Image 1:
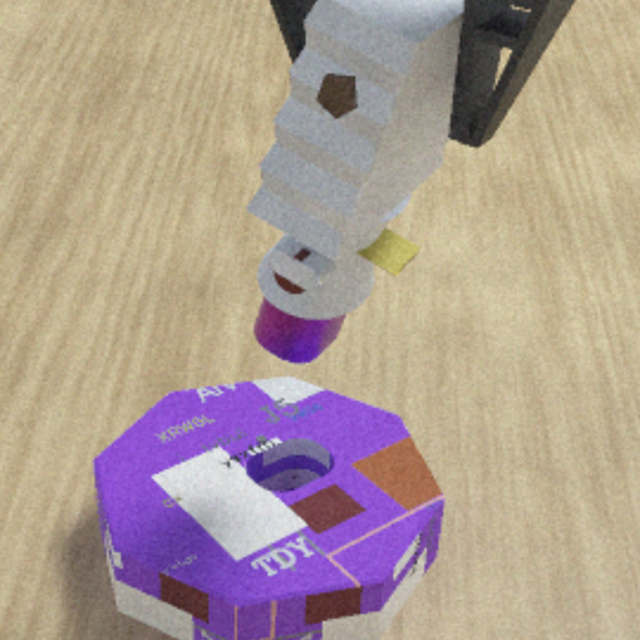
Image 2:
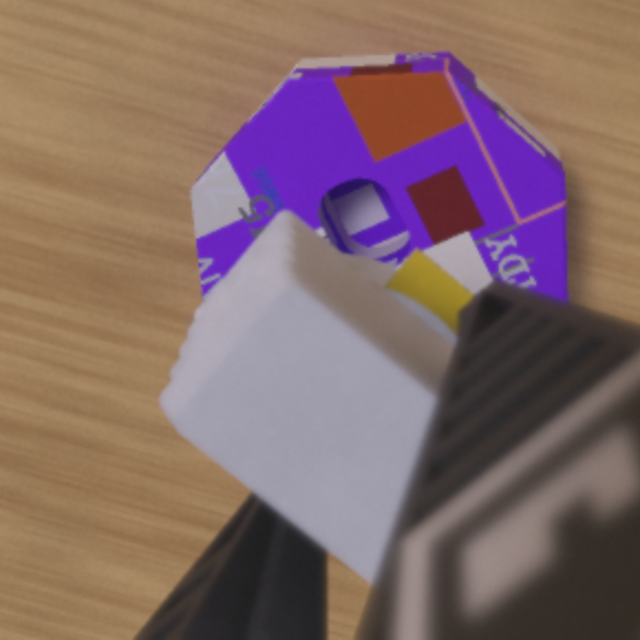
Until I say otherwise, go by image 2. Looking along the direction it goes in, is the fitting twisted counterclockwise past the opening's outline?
Yes.

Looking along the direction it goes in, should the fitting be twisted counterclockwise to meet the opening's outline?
No.

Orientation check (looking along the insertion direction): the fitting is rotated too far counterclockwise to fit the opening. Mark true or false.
True

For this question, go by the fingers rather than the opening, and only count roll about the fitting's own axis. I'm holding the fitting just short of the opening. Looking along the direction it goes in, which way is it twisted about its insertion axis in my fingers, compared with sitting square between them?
Counterclockwise

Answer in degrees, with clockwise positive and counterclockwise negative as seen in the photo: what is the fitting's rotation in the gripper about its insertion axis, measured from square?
-6.6°

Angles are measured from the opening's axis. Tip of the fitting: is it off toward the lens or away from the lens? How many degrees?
Away from the lens, 14.4°

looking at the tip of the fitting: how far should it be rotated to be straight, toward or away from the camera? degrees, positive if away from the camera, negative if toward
-14.4°

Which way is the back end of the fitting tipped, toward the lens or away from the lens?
Toward the lens

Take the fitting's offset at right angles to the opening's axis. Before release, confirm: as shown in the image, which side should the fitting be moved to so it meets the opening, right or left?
Left

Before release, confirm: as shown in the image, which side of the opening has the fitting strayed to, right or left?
Right

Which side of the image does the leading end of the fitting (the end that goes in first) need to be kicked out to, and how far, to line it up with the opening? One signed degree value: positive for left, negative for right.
-5.6°

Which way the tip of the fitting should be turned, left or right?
It should be turned to the right.

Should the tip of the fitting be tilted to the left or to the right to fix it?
The tip should be tilted to the right.
